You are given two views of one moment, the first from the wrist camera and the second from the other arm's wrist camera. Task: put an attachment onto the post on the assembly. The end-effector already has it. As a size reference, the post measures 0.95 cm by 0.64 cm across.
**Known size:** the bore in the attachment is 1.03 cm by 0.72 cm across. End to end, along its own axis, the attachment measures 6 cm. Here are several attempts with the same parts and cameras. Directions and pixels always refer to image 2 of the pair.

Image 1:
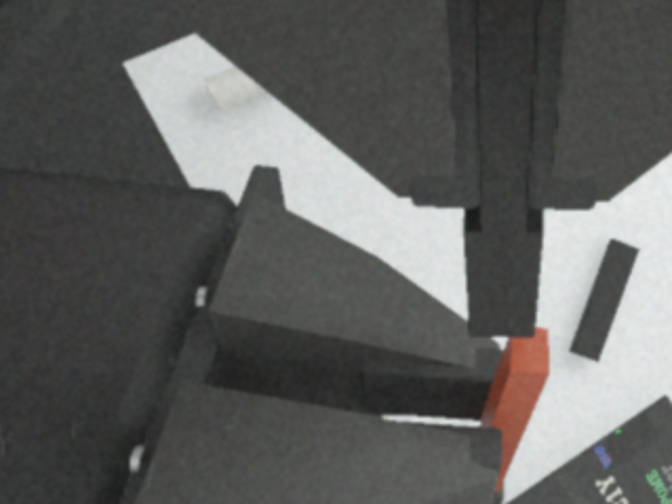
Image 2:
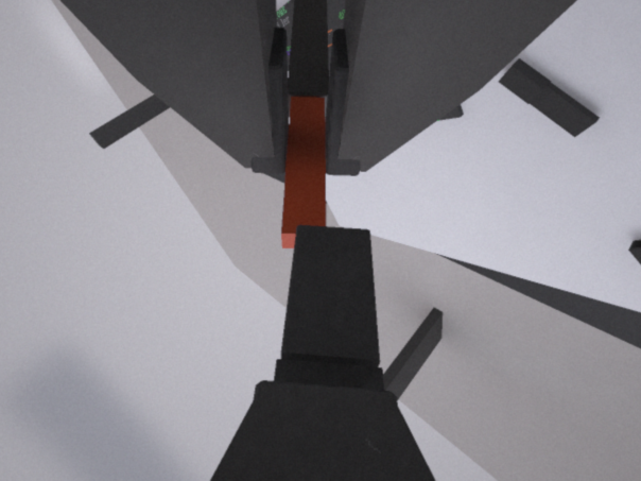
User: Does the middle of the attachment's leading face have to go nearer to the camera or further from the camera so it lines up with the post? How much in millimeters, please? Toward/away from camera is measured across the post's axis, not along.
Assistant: Further, 5.3 mm
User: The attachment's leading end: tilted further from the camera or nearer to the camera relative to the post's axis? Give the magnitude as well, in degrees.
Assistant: Further, 10°
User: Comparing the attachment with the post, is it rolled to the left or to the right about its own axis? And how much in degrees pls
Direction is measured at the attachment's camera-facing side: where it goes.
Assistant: Left, 1°
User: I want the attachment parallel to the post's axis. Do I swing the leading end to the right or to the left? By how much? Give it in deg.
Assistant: Left, 3°
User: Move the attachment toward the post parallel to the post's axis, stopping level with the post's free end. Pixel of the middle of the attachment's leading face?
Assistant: (331, 229)
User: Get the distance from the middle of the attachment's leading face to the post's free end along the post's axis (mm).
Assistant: 3.6 mm

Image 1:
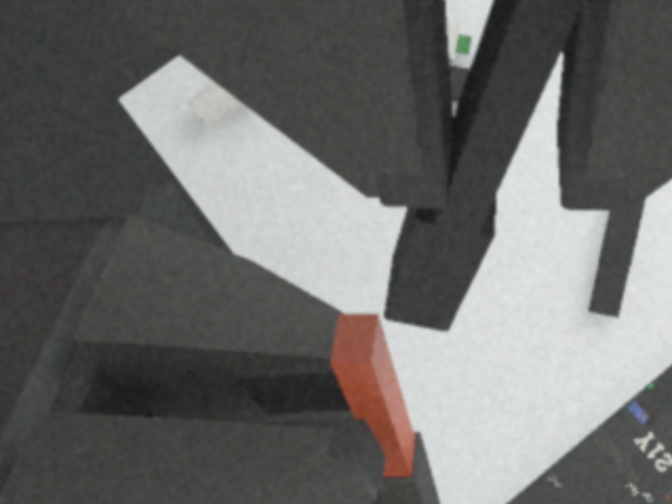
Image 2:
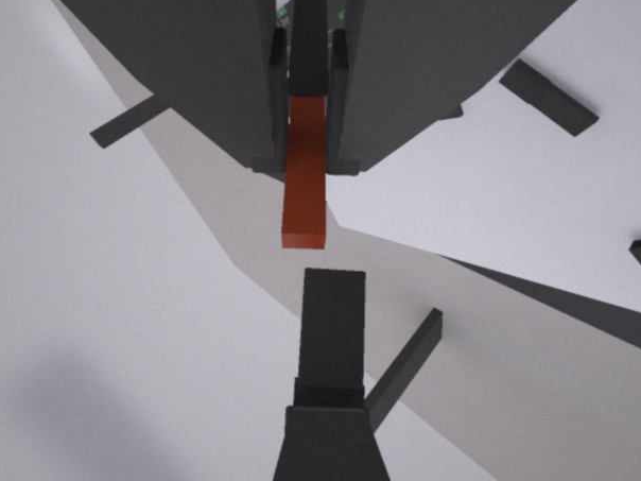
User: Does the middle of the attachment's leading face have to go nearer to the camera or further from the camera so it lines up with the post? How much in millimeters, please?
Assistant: Nearer, 10.5 mm
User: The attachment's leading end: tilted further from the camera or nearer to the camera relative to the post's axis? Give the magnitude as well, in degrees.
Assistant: Nearer, 20°
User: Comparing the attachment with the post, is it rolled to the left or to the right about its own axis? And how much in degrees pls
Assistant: Right, 1°
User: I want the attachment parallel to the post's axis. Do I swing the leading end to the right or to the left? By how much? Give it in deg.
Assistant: Left, 3°
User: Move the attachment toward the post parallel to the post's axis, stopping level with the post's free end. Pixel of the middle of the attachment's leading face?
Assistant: (333, 263)
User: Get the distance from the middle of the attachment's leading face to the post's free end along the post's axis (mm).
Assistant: 2.1 mm

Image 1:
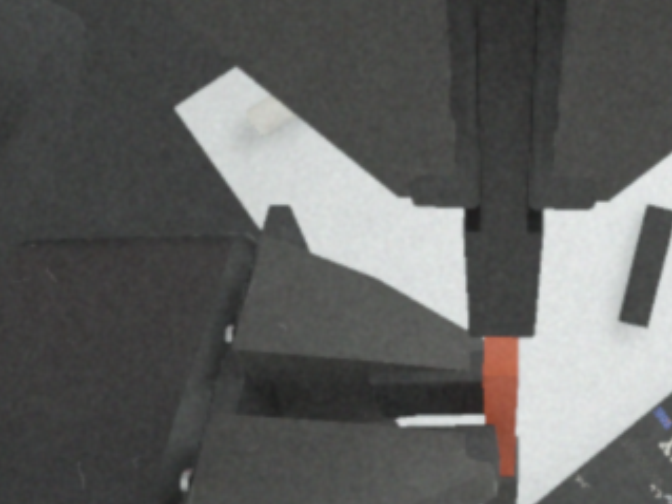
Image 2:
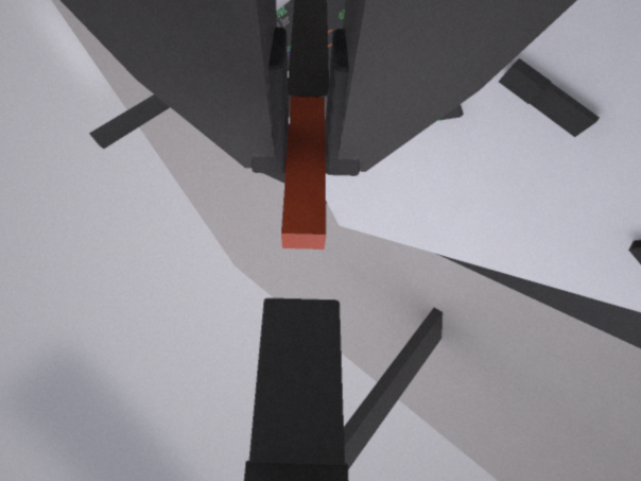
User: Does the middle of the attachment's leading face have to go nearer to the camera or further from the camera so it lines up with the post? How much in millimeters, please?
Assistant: 0.0 mm
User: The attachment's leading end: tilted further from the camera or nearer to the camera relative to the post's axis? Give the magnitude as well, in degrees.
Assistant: 0°
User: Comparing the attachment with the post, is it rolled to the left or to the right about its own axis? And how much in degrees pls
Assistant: 0°
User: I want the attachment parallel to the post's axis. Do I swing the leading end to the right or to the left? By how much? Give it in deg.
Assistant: 0°
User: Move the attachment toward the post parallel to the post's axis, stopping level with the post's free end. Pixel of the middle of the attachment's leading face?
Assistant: (303, 241)
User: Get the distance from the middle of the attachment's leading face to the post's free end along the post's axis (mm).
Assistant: 14.8 mm

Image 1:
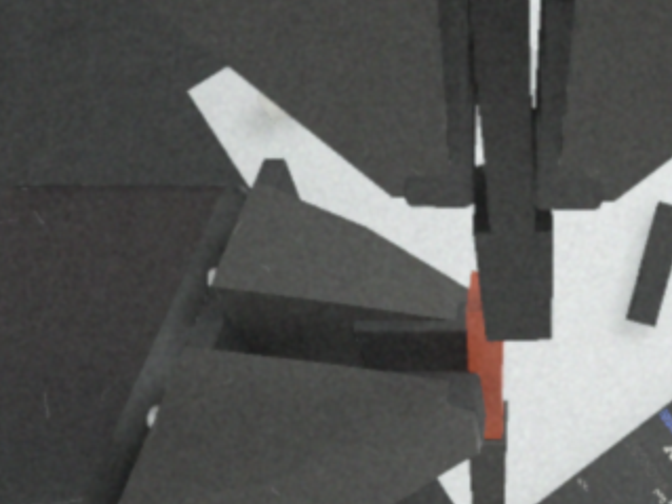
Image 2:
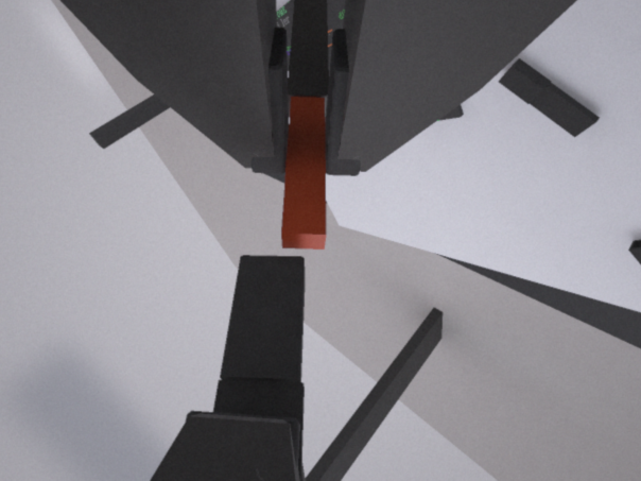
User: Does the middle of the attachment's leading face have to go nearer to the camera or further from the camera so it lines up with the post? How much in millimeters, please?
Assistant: Nearer, 6.1 mm
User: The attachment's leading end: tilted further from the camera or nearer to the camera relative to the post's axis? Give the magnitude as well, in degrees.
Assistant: Further, 4°
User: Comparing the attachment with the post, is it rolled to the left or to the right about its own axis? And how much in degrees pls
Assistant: Left, 2°
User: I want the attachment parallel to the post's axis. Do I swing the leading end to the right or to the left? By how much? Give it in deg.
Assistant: Left, 1°
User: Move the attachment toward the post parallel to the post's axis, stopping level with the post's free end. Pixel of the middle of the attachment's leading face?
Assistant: (275, 253)
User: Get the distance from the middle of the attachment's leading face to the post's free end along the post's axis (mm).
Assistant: 3.5 mm

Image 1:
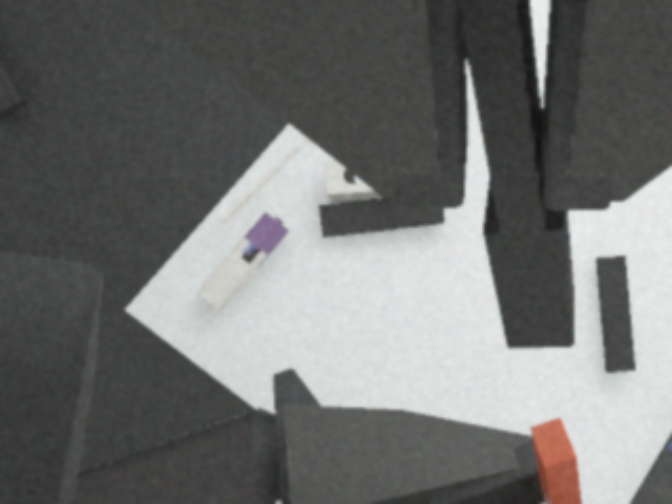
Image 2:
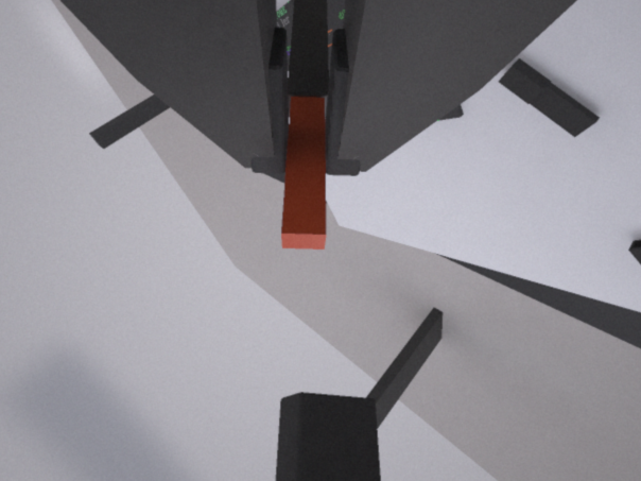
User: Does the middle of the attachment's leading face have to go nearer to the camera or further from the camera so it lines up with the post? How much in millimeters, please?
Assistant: Nearer, 2.5 mm
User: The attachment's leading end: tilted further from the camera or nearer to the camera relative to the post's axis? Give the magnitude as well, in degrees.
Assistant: 0°
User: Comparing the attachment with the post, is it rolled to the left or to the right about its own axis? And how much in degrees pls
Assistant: Right, 20°
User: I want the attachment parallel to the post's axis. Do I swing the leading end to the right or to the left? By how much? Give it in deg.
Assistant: Left, 1°
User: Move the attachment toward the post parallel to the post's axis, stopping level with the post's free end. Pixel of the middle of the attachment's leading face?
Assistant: (325, 247)
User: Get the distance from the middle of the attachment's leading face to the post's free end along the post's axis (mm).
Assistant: 30.1 mm
